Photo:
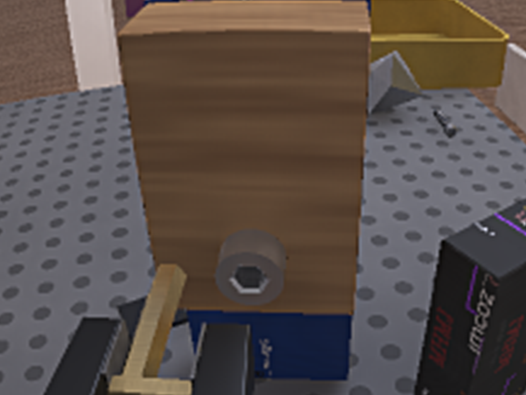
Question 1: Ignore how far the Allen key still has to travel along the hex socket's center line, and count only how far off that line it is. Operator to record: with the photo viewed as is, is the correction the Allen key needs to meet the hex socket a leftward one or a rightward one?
Rightward
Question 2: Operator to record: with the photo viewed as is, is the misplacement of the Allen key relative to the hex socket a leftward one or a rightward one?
Leftward
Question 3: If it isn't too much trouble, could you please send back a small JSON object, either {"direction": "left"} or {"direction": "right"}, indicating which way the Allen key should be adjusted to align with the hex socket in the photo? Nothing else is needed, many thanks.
{"direction": "right"}
